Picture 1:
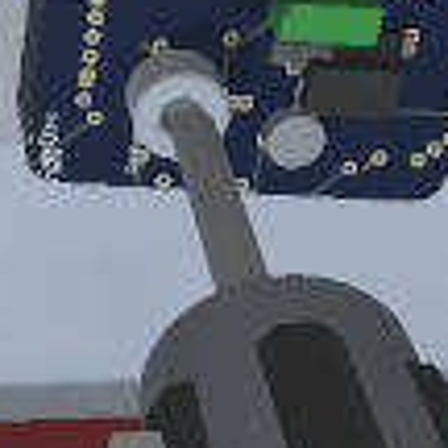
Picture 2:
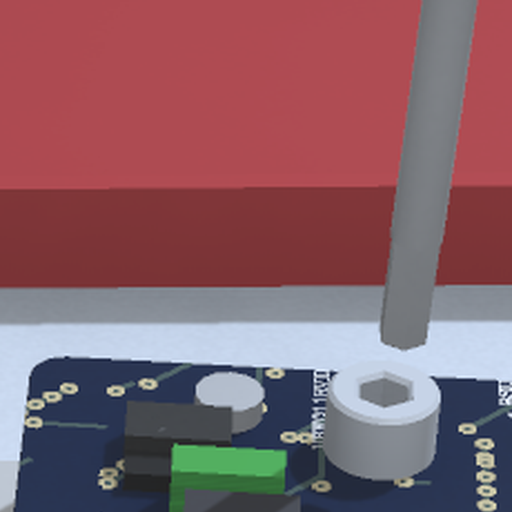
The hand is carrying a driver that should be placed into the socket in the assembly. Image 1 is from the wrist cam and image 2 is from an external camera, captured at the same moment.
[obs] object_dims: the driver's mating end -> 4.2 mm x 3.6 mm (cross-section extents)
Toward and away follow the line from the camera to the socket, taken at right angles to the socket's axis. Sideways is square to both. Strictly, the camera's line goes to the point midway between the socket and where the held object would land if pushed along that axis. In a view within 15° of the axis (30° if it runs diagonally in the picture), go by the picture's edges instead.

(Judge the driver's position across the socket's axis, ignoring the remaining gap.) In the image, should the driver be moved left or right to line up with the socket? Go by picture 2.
Left
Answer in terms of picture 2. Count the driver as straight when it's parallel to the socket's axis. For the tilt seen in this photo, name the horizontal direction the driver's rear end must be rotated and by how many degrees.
Left, 2°
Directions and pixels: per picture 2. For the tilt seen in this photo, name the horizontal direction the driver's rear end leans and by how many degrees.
Right, 2°
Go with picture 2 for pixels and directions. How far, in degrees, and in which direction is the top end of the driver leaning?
2° to the right
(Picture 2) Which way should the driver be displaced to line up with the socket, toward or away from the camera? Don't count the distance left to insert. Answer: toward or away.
away
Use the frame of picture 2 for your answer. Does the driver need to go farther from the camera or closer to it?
Farther from the camera, by 2.8 mm.
